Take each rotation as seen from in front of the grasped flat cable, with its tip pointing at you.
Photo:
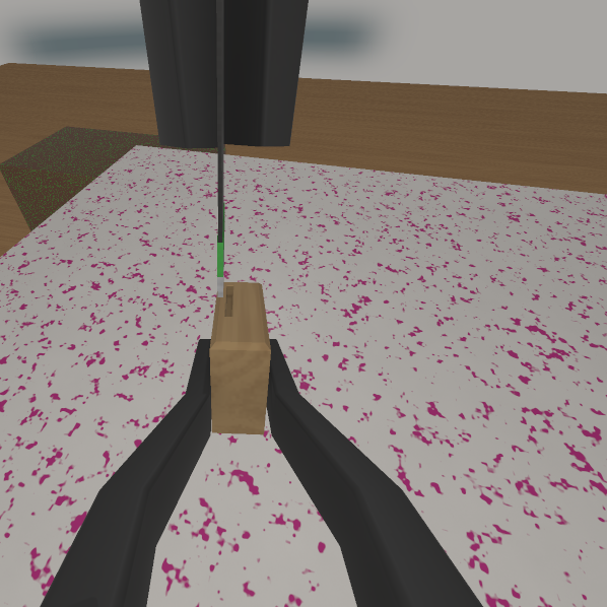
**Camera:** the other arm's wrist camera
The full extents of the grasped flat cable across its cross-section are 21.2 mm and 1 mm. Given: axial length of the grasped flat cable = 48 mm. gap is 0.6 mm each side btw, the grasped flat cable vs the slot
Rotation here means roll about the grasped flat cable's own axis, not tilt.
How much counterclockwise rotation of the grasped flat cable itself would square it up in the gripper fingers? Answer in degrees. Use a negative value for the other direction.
-23
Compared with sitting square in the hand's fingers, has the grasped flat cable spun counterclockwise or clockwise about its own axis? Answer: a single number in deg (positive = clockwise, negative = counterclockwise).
-23
